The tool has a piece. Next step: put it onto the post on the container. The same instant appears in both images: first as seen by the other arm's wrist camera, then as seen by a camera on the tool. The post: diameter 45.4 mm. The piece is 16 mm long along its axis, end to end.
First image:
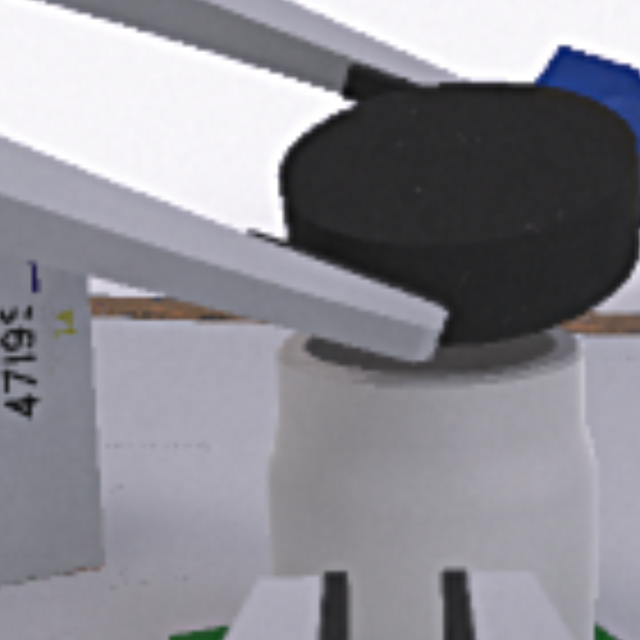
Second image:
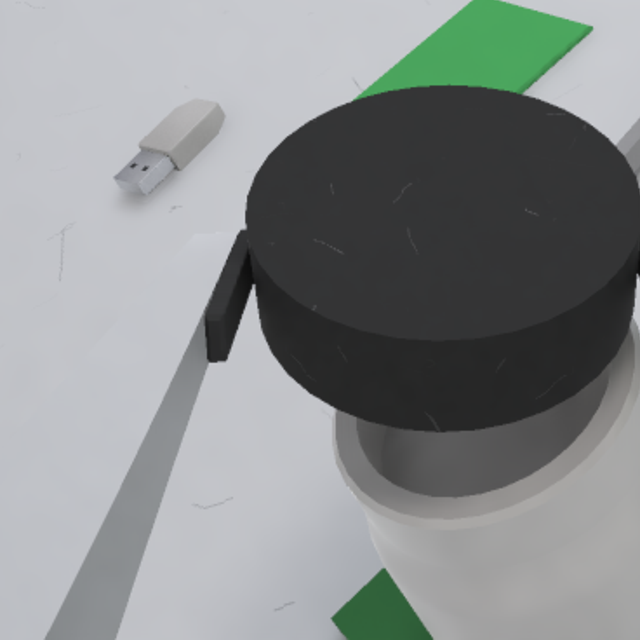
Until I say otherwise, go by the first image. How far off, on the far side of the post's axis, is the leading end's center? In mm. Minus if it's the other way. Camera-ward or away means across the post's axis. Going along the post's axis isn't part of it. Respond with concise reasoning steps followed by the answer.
The first image: leading end at (465, 253), post at (430, 343)
The second image: leading end at (446, 286), post at (480, 380)
Let g be the gap along the axis, d the offset away from the first image's camera, and s the offset to the right in the first image
s ≈ 5.2 mm
In the first image it looks 12.8 mm out along the axis: 0.97 g + 0.22 d = 12.8
In the second image it looks 1.7 mm across the axis (right is positive): -1.0 d + 0.08 s = 1.7
Solving: g = 13.5 mm, d = -1.3 mm
Final answer: -1.3
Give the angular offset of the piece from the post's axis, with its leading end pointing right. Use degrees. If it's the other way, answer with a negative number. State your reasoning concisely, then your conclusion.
Leading end at (465, 253)
10 mm back along its center line: (459, 192)
If it were straight, that would be at (465, 184)
The difference has a component of 5.3 px left
At about 7.04 px/mm, that's 5.3 / 7.04 = 0.8 mm
Its back end leans asin(0.8 / 10) = 5° that way, so its leading end points right
Final answer: 5
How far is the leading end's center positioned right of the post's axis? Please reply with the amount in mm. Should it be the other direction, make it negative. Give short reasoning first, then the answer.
Leading end at (465, 253), post at (430, 343)
Gap along the axis ≈ 13.4 mm
Pushed straight on, it lands at (465, 344)
Its miss has a component of 35.4 px right
Scale that way ≈ 6.83 px/mm
Offset = 35.4 / 6.83 = 5.2 mm
Final answer: 5.2
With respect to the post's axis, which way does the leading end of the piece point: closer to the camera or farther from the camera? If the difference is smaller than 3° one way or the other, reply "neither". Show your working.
If it were straight, the piece would be seen about 80° from end-on
It's seen about 61° from end-on
Its back end leans 80 - 61 = 19° closer to the camera, so its leading end points farther from the camera
Final answer: Farther
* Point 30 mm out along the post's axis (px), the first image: (428, 138)
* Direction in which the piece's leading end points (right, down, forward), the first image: [0.09, 0.83, 0.56]
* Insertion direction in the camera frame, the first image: [0.01, 0.97, 0.26]
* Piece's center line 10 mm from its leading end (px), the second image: (444, 230)
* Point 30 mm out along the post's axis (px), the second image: (399, 225)
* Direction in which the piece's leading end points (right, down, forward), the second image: [0.01, 0.81, 0.58]
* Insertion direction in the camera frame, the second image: [0.35, 0.75, 0.56]
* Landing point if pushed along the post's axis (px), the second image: (479, 351)
